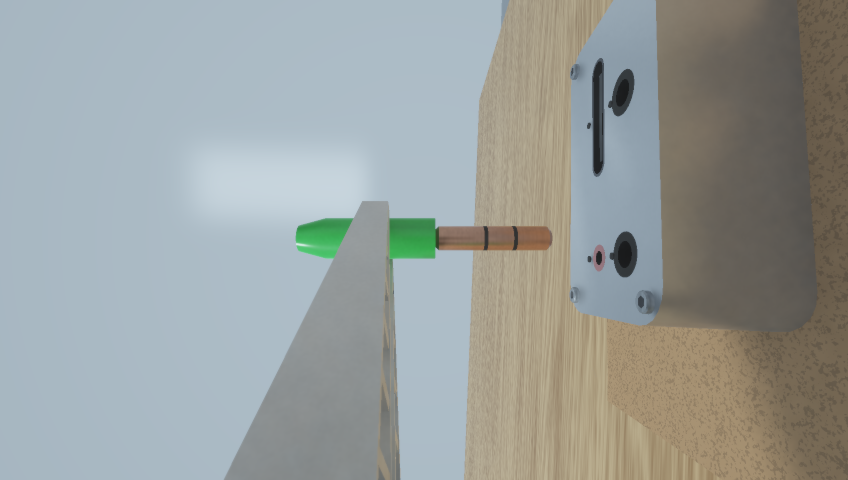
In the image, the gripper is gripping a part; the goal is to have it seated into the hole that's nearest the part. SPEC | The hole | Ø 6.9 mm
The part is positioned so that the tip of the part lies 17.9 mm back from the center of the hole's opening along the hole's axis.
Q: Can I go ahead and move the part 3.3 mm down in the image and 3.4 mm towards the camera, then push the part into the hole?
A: No. Tilt the part's rear end 2° up in the image, pivoting on its tip. Then make that move, and push it straight in.
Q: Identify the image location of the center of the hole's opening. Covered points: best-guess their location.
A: (624, 254)
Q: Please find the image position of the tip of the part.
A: (549, 238)
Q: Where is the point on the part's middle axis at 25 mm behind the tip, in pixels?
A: (454, 238)
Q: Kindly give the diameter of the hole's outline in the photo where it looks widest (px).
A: 27
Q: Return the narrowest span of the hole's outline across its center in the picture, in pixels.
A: 14
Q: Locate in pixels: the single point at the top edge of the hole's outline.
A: (625, 240)
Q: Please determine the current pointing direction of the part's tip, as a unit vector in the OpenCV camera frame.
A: [1.00, 0.00, 0.00]
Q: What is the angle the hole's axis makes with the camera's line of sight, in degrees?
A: 63
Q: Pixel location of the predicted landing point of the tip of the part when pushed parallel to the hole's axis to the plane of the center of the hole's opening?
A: (618, 241)
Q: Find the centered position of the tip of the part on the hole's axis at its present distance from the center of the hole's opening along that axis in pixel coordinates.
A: (553, 251)
